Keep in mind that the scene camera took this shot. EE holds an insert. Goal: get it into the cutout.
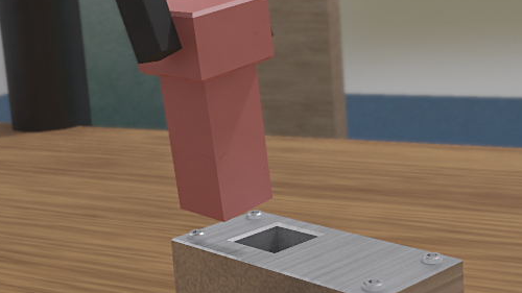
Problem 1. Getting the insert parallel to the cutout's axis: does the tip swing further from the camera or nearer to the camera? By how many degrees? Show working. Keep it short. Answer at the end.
If it were straight, the insert would be seen about 74° from end-on
It's seen about 68° from end-on
Its top leans 74 - 68 = 6° nearer to the camera, so its tip points further from the camera
Answer: 6 degrees nearer
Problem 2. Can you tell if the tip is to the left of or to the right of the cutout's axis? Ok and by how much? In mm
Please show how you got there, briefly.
Tip at (226, 203), cutout at (275, 237)
Gap along the axis ≈ 13.0 mm
Pushed straight in, it lands at (230, 248)
Its miss has a component of 46.4 px to the left
Scale that way ≈ 3.54 px/mm
Offset = 46.4 / 3.54 = 13.1 mm
Answer: 13.1 mm left
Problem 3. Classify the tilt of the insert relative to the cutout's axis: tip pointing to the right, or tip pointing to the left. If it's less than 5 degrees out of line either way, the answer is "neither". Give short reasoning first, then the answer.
Tip at (226, 203)
50 mm back along its center line: (201, 27)
If it were straight, that would be at (211, 23)
The difference has a component of 10.0 px to the left
At about 3.77 px/mm, that's 10.0 / 3.77 = 2.7 mm
Its top leans asin(2.7 / 50) = 3° that way, so its tip points to the right
Answer: neither
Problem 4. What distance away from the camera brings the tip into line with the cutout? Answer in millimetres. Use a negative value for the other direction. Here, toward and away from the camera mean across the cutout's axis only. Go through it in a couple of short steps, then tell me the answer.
Tip at (226, 203), cutout at (275, 237)
Gap along the axis ≈ 13.0 mm
Pushed straight in, it lands at (230, 248)
Its miss has a component of 7.8 px nearer to the camera
Scale that way ≈ 1.13 px/mm
Offset = 7.8 / 1.13 = 6.9 mm
Answer: 6.9
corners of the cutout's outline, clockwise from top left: (230, 239), (276, 223), (321, 234), (274, 252)
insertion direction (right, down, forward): [0.07, 0.99, 0.15]
